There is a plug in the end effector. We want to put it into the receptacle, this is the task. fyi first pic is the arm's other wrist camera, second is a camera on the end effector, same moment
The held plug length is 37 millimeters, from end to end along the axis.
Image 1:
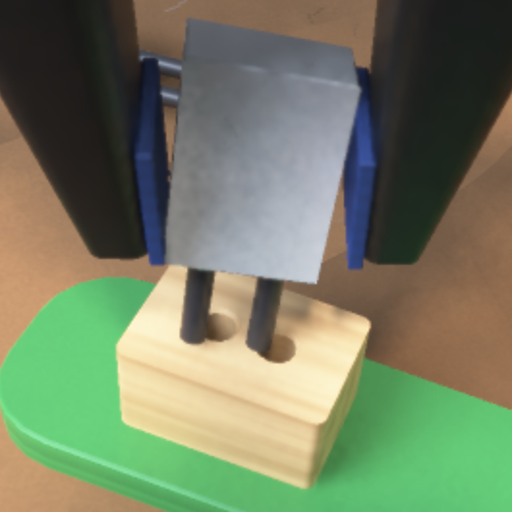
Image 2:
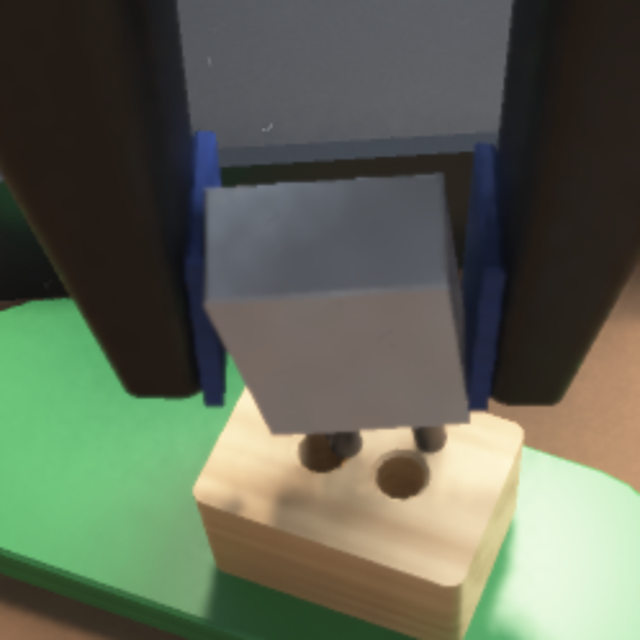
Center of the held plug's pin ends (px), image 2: [388, 440]
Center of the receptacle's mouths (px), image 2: [361, 461]
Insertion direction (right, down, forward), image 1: [-0.15, 0.57, 0.81]
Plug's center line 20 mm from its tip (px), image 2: [358, 344]
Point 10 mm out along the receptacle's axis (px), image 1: [251, 277]
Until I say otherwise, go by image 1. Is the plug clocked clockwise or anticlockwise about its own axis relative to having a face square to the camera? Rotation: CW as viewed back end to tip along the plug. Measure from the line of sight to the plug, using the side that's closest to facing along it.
Anticlockwise
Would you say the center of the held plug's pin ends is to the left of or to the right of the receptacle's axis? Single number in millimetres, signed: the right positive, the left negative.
-2.6
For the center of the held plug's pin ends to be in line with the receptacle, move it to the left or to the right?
Right
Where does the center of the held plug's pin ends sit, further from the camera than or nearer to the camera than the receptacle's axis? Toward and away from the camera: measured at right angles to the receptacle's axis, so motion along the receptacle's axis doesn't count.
Nearer
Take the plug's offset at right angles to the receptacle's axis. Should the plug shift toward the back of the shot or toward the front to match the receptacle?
Toward the back
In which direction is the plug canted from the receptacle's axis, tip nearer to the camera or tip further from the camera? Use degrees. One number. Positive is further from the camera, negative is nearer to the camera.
-10.0
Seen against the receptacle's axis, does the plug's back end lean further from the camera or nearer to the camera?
Further
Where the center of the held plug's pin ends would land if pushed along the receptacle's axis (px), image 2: [388, 445]
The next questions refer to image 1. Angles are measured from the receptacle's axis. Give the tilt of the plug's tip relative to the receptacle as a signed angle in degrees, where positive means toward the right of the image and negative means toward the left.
-5.0°
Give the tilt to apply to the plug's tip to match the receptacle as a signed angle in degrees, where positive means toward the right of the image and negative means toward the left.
+5.0°
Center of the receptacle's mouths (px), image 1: [247, 335]
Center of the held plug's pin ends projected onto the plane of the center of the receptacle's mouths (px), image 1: [225, 345]
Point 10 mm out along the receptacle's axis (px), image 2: [355, 401]
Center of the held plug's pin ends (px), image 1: [225, 340]
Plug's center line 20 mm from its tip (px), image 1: [249, 197]
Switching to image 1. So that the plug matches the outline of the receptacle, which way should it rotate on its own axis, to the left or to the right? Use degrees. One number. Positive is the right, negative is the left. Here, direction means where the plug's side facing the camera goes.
-22.5
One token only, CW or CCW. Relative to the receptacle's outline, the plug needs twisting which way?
CW
